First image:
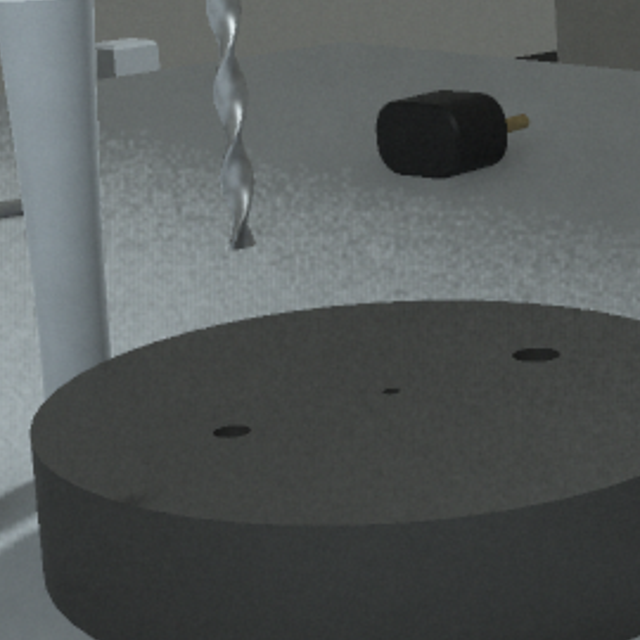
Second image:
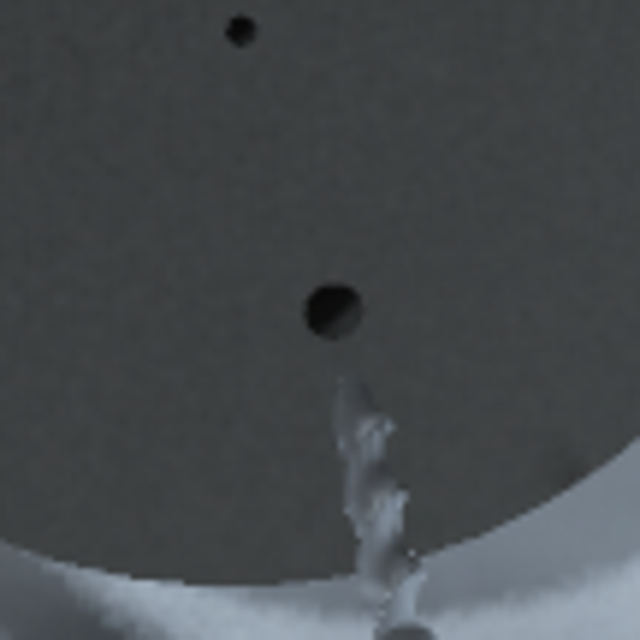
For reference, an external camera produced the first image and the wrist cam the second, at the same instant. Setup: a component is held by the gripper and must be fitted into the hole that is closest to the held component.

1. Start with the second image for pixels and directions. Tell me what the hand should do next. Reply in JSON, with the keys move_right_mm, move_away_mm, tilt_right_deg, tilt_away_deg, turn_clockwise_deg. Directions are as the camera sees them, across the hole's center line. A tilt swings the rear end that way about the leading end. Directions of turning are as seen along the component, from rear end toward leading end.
{"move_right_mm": -0.7, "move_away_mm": 3.3, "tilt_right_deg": 0, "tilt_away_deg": 0, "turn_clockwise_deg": 0}
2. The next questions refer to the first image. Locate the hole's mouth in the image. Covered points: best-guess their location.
(231, 431)
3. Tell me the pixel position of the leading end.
(242, 246)
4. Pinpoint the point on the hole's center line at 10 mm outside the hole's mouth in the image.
(226, 361)
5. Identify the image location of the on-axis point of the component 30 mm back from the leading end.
(225, 28)
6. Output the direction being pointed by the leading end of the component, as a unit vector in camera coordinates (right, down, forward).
[0.07, 0.98, 0.16]
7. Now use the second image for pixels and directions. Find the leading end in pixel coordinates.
(359, 400)
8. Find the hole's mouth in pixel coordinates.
(333, 311)
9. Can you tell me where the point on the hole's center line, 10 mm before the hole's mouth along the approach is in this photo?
(342, 358)
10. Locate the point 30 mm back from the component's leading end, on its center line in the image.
(395, 589)
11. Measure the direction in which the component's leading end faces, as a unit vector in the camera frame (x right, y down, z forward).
[0.03, -0.48, 0.88]
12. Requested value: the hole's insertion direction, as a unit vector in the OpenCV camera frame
[0.03, -0.48, 0.88]
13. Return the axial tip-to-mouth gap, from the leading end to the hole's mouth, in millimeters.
26 mm
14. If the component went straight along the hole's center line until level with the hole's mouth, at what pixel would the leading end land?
(335, 275)
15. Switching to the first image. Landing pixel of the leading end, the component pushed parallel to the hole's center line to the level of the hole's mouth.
(256, 428)
